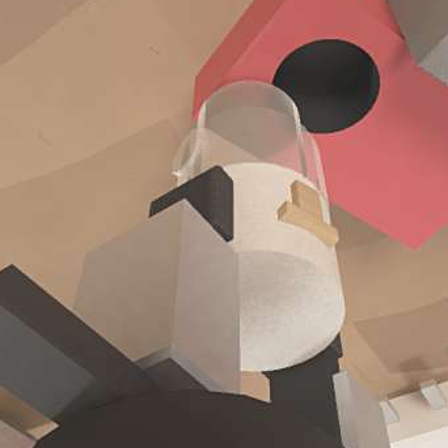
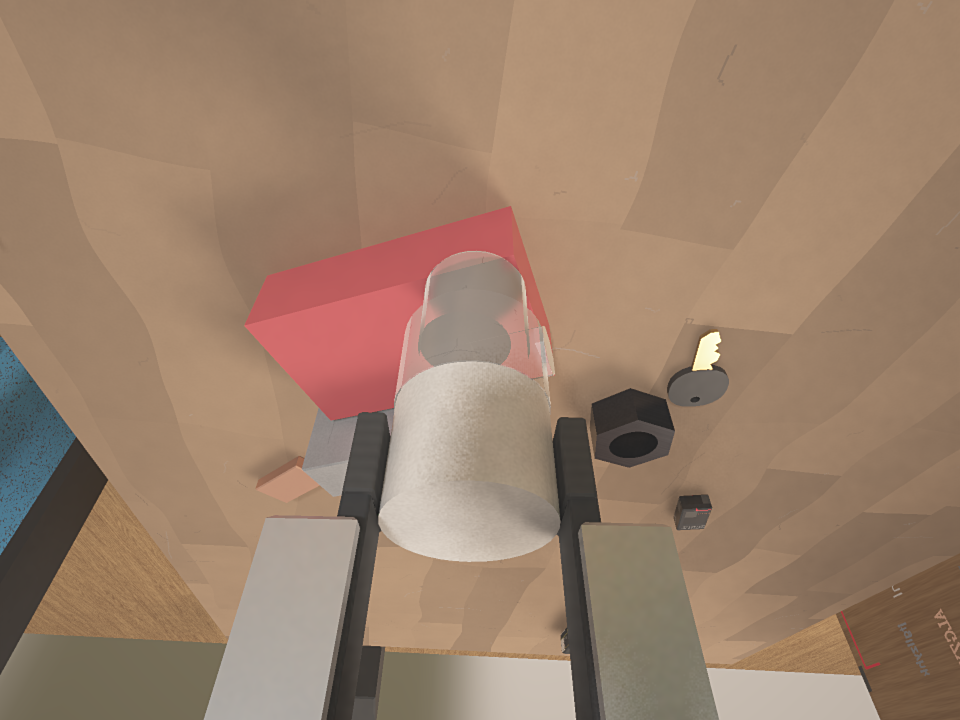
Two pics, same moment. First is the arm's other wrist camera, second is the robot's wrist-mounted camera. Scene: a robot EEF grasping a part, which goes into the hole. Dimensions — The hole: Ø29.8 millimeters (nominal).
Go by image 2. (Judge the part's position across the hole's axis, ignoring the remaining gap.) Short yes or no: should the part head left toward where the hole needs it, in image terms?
Yes
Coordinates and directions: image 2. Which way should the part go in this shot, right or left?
It should go left.
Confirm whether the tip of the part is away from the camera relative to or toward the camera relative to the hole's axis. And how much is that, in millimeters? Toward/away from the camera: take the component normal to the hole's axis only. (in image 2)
toward, 23.5 mm
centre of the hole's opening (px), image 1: (325,88)
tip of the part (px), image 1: (248,122)
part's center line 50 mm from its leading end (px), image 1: (252,241)
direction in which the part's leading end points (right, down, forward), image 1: [0.00, -0.60, 0.80]
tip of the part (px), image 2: (475,290)
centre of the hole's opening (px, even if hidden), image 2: (465,345)
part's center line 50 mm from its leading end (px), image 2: (471,433)
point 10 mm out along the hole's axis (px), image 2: (464,368)
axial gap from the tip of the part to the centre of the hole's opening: 0.2 mm
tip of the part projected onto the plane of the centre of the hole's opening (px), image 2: (475,289)
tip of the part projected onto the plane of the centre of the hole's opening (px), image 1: (248,122)
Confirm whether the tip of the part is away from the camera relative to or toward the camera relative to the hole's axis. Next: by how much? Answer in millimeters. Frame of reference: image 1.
away, 7.7 mm
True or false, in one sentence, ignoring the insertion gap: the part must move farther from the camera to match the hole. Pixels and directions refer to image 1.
False, it must not move farther from the camera.
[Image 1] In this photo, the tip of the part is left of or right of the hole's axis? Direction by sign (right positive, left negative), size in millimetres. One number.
-22.4
